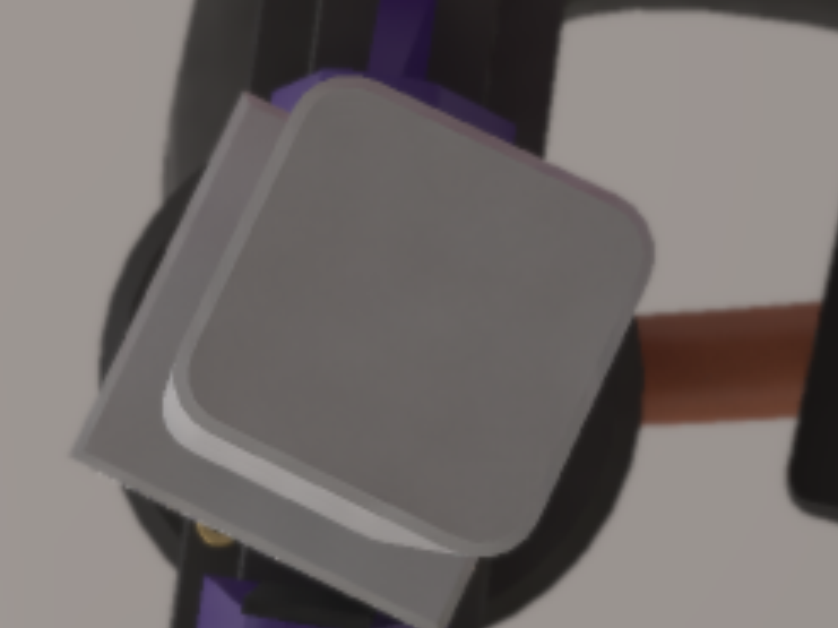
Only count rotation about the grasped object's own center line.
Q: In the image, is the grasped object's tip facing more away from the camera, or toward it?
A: Toward
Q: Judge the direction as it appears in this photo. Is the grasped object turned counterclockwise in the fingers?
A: No
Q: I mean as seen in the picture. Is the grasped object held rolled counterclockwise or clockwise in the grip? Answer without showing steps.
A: Clockwise
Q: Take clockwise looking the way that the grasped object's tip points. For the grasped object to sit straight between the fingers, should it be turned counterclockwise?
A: No
